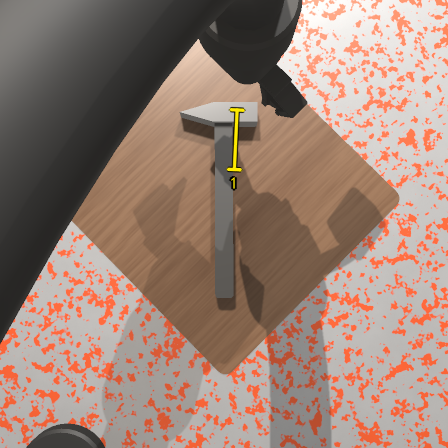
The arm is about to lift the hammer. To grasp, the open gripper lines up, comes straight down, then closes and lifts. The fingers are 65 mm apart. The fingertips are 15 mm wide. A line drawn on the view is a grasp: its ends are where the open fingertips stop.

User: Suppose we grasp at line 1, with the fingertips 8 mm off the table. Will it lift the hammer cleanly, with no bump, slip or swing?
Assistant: No
